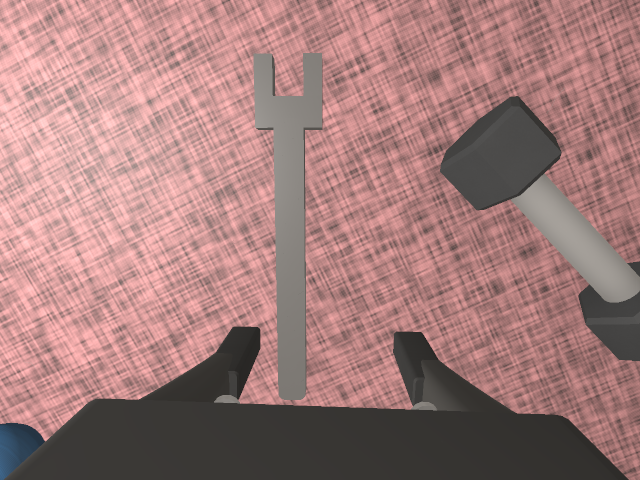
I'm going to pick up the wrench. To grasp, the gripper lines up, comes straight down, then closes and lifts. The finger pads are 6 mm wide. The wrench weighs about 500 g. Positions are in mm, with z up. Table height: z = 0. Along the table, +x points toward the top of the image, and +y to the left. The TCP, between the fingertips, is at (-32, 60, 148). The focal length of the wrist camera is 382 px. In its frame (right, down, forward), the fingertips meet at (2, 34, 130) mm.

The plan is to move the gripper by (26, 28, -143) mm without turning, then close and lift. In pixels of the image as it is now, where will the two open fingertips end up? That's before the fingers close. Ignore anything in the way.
(256, 219) and (320, 221)

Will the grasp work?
Yes.

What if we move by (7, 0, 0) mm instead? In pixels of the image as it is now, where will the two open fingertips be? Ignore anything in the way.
(260, 318) and (393, 322)

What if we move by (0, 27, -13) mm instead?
(194, 323) and (314, 327)

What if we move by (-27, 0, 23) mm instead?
(248, 457) and (403, 463)

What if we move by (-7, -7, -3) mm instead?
(284, 354) and (412, 358)

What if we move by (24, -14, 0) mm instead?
(301, 270) and (439, 273)

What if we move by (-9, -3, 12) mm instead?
(262, 380) and (407, 385)

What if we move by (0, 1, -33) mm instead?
(272, 307) and (378, 310)
